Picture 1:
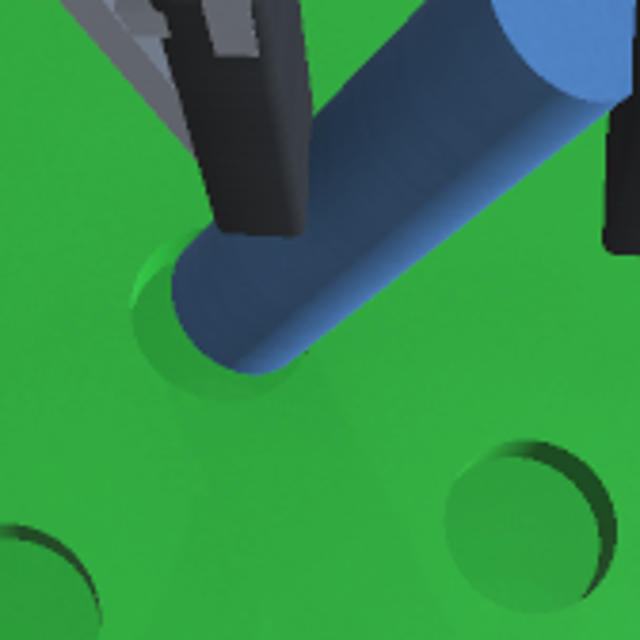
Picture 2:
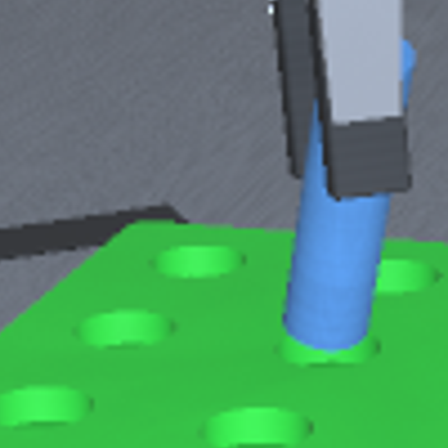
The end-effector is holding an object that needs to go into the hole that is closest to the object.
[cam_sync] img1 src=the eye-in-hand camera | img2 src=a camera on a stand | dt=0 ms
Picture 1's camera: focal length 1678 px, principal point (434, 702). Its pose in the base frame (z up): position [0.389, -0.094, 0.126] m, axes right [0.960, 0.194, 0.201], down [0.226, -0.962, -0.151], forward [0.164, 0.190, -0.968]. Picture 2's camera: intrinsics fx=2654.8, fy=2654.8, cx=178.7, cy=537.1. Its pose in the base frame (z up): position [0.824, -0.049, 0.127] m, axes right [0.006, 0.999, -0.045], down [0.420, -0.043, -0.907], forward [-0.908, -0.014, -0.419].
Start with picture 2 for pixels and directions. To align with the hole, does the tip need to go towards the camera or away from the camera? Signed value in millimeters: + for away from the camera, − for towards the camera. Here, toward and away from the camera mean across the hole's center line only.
1.6
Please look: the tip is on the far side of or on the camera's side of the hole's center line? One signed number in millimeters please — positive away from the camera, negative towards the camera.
-1.6
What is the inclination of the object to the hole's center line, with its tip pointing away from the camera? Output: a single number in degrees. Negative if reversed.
19
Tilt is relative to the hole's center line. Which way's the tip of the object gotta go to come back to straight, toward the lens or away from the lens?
Toward
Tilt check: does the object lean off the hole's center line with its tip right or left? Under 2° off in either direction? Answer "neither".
Left
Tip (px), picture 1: (241, 302)
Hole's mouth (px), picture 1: (222, 313)
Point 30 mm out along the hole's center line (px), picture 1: (250, 182)
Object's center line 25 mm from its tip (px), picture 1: (363, 192)
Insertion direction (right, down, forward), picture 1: [-0.20, 0.15, 0.97]
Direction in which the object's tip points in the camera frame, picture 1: [-0.53, 0.19, 0.83]
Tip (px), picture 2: (325, 323)
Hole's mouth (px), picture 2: (328, 347)
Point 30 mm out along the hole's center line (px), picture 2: (324, 183)
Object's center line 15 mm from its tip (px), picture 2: (336, 254)
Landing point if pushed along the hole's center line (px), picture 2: (326, 350)
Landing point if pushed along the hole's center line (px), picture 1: (236, 321)
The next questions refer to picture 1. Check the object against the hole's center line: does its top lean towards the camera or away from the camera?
Away
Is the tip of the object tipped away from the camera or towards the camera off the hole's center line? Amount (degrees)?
7° towards
